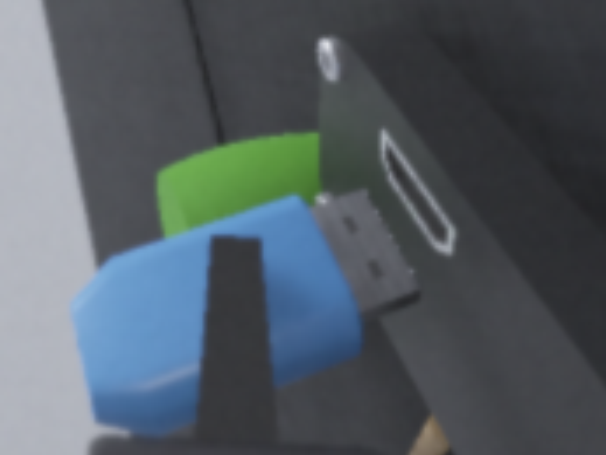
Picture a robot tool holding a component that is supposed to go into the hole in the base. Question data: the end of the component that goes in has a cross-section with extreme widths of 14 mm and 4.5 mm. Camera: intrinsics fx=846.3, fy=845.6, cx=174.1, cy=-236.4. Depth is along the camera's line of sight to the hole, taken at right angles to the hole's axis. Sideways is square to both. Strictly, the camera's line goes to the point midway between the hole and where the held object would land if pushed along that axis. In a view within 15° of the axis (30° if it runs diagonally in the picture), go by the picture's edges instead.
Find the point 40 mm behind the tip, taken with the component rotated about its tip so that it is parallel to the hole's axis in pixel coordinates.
(87, 359)

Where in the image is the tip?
(390, 246)

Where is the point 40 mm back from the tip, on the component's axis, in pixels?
(87, 359)

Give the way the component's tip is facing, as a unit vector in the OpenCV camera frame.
[0.95, -0.18, 0.27]

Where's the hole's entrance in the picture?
(414, 194)

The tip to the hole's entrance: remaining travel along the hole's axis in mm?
5 mm

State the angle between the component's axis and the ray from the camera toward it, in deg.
70 deg

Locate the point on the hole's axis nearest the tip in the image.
(379, 207)

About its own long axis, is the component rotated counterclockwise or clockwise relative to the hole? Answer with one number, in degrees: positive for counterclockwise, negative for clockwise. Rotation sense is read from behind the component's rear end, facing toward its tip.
-4

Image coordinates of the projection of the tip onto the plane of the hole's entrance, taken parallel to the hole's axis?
(426, 233)
